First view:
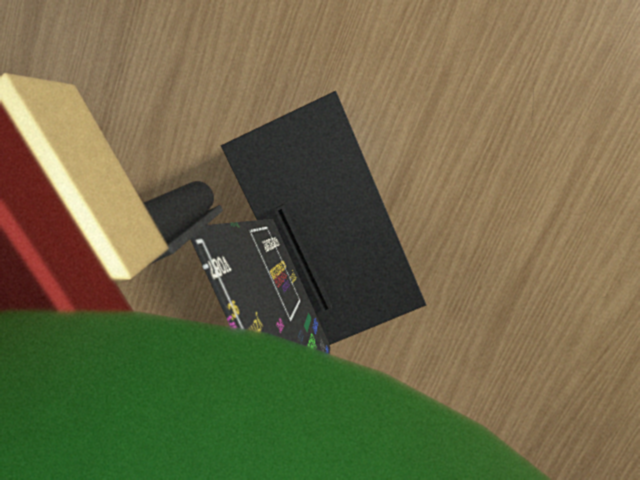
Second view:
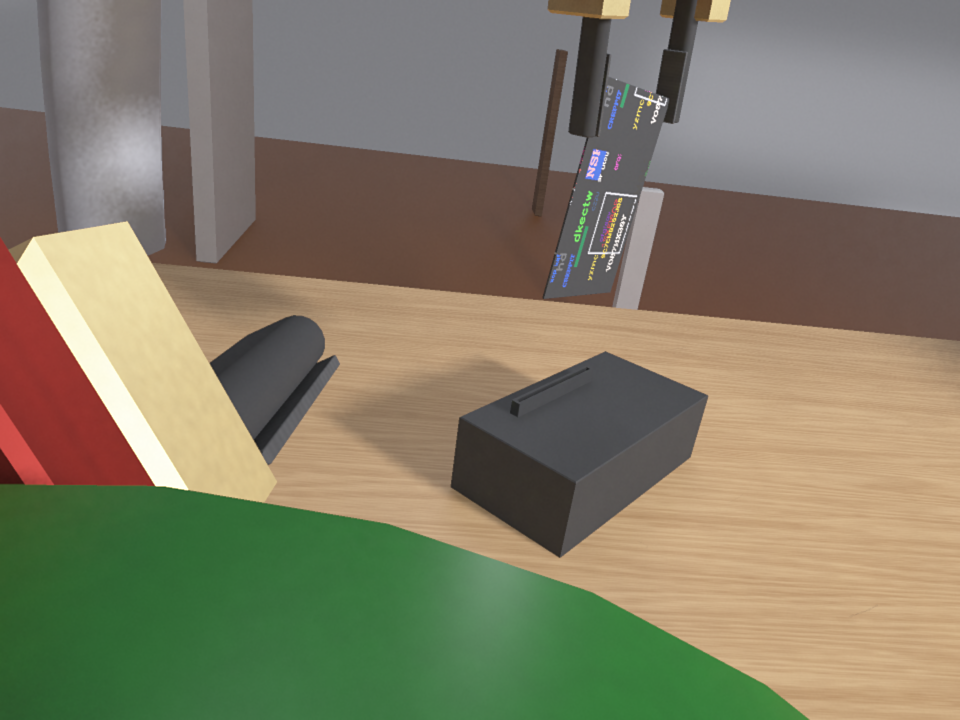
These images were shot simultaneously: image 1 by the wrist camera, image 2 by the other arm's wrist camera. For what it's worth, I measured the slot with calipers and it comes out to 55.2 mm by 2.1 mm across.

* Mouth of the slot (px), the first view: [303, 260]
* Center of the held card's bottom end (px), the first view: [300, 283]
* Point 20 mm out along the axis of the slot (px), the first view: [301, 272]
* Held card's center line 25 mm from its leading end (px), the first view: [293, 297]
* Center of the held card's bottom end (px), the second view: [578, 295]
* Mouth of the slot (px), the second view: [555, 383]
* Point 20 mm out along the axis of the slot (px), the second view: [562, 344]
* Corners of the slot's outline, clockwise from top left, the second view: [516, 400], [586, 367], [590, 368], [519, 402]
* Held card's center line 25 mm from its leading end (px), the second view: [594, 239]
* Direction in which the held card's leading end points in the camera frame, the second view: [-0.23, 0.91, 0.34]
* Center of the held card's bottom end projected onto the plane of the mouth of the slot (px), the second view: [561, 384]
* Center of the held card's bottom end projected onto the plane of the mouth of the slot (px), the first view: [306, 256]
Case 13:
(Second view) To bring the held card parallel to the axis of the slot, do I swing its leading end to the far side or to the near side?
Far side
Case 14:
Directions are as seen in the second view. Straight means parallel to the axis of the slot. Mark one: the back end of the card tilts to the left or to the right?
right
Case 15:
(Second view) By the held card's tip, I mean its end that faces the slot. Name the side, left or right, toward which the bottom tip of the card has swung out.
left
